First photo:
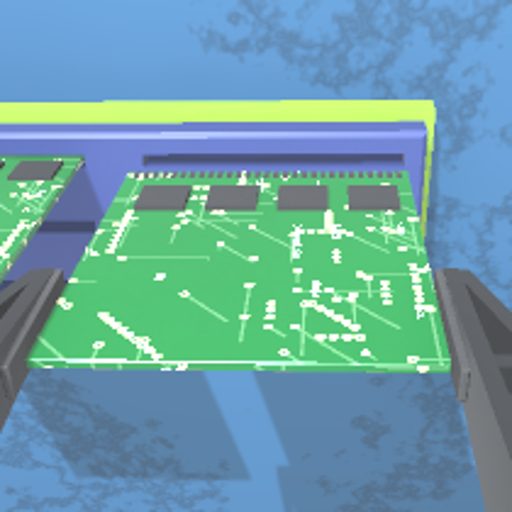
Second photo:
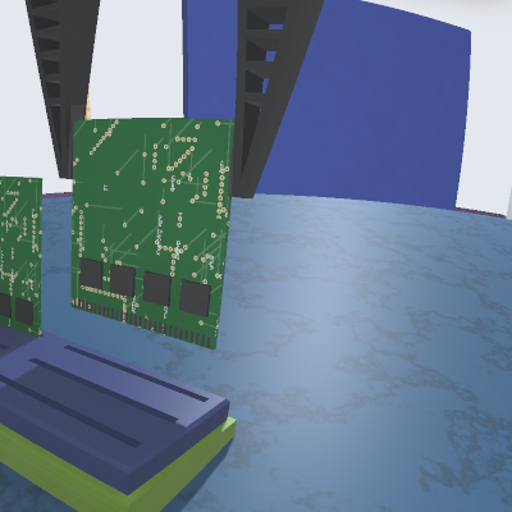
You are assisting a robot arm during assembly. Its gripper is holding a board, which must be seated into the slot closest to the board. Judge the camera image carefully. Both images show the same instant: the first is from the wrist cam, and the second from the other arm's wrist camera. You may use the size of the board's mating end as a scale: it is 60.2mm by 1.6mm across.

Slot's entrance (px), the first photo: (272, 160)
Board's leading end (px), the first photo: (267, 174)
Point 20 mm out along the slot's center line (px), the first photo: (268, 195)
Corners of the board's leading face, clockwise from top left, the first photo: (133, 171), (402, 170), (402, 177), (134, 177)
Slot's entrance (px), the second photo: (129, 370)
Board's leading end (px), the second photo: (136, 325)
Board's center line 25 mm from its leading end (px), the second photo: (140, 252)
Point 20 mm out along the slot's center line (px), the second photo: (132, 315)
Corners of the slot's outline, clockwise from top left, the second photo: (62, 347), (68, 345), (209, 398), (204, 402)
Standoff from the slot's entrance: 16 mm
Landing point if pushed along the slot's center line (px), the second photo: (133, 367)
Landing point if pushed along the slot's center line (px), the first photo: (270, 148)
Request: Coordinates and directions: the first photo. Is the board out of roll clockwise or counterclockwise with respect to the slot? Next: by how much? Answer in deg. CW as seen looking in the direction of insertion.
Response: 0 degrees
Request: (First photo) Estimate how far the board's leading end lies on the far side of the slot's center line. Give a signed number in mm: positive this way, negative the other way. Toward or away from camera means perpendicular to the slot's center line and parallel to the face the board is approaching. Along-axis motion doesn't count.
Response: -3
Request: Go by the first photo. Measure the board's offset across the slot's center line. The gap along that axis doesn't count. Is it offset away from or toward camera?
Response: Toward
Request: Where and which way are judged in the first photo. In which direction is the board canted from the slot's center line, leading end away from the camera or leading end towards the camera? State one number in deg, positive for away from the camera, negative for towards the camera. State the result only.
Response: 0
